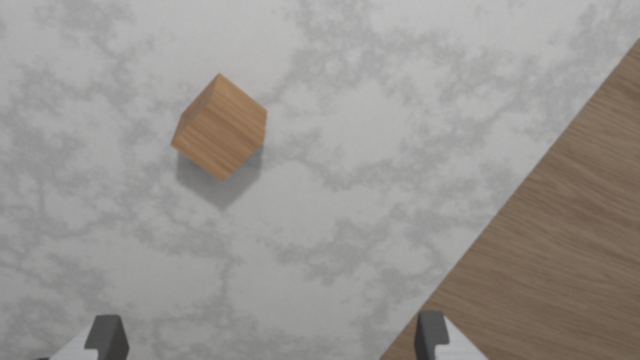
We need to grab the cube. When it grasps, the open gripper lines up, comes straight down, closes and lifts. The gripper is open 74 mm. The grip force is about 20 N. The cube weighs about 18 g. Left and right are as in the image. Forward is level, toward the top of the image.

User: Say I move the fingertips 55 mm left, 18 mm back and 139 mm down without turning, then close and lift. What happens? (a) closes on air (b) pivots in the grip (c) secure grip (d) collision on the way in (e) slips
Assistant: d

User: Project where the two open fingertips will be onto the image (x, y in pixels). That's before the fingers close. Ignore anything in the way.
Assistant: (94, 127) and (250, 126)

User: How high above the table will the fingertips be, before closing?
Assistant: 19 mm

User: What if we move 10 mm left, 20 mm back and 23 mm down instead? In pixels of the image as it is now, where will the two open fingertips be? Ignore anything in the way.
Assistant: (125, 315) and (365, 312)
